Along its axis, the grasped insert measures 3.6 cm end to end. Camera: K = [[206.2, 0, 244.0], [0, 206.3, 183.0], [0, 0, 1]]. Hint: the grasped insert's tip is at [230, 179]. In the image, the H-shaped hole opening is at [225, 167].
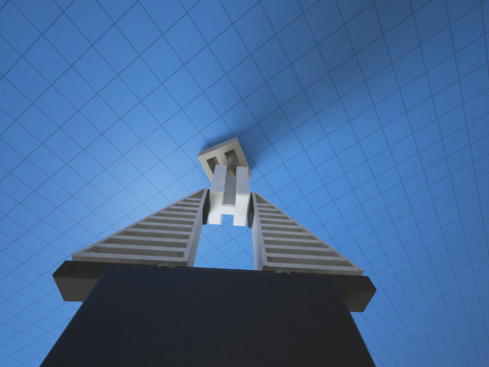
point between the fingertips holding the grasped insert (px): [229, 197]
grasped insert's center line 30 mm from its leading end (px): [229, 204]
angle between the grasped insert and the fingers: 0 degrees
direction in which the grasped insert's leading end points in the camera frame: [-0.03, -0.46, 0.89]
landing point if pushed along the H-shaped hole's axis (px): [230, 173]
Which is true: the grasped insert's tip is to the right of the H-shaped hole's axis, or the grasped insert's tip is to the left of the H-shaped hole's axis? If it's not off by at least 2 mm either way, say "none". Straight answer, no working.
right
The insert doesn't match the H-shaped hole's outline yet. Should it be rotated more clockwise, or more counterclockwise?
It should be rotated more counterclockwise.
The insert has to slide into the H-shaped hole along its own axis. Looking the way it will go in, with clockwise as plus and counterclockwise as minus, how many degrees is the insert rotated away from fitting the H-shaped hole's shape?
+27°
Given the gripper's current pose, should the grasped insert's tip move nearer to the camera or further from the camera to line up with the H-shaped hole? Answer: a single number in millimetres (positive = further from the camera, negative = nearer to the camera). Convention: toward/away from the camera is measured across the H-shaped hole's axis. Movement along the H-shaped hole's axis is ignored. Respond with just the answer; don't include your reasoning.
-4.6
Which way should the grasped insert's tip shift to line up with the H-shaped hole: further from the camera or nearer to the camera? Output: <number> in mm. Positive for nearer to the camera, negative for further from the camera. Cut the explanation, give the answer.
+4.6
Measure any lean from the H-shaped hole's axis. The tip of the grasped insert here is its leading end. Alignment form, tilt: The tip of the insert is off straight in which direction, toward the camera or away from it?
The tip is off straight by 2° toward the camera.
